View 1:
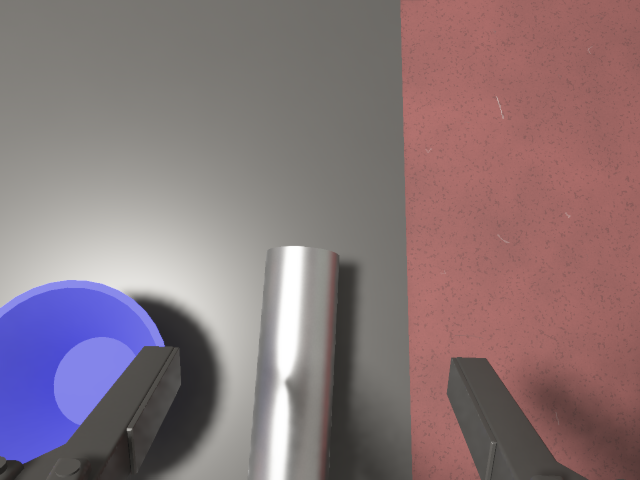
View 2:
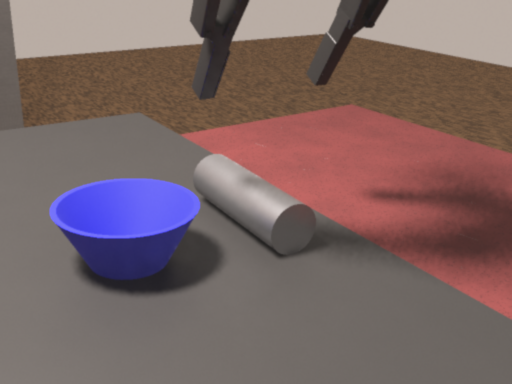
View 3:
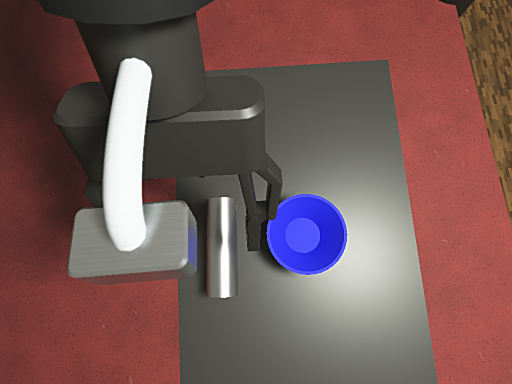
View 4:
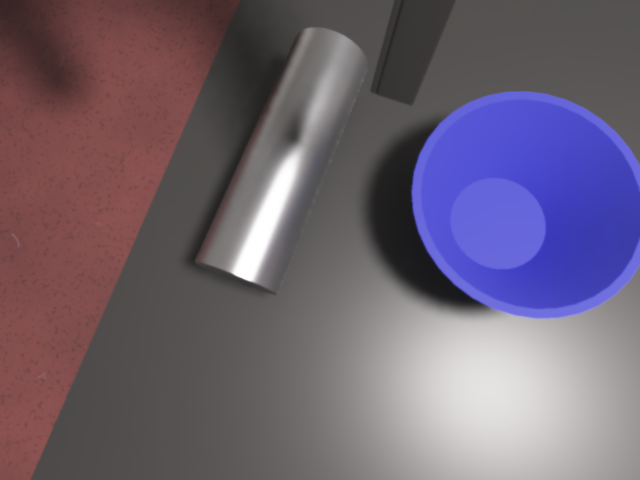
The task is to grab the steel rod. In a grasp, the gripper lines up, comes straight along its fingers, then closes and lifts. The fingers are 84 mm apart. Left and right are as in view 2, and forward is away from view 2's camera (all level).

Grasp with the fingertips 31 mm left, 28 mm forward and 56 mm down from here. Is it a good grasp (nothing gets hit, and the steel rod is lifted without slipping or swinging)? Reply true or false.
false
